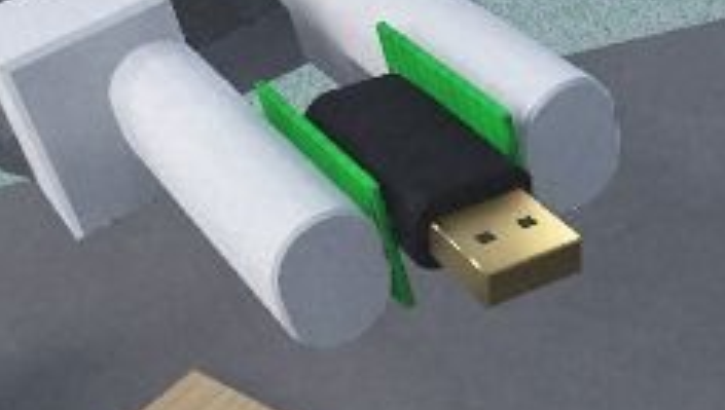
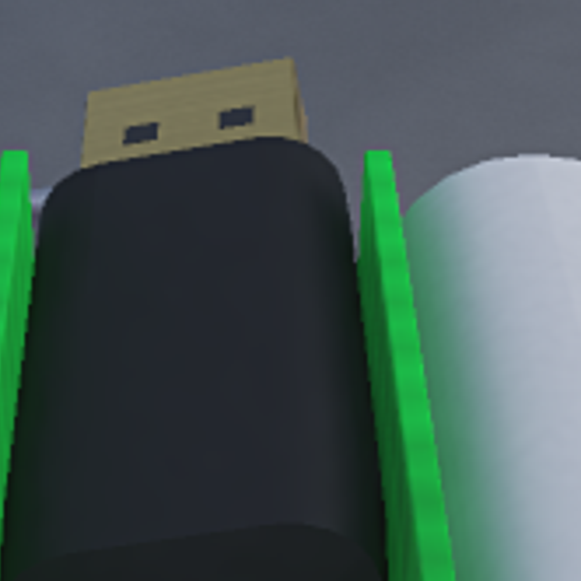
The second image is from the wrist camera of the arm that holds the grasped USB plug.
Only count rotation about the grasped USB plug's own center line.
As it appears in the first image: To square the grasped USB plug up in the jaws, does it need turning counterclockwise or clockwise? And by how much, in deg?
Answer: 11 degrees counterclockwise
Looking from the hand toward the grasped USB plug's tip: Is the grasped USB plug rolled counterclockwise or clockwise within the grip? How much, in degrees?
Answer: 11 degrees counterclockwise
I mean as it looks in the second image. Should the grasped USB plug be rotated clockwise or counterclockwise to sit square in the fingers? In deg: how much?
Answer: 11 degrees clockwise
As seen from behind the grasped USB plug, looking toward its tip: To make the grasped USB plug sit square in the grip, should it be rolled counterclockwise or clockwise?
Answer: clockwise
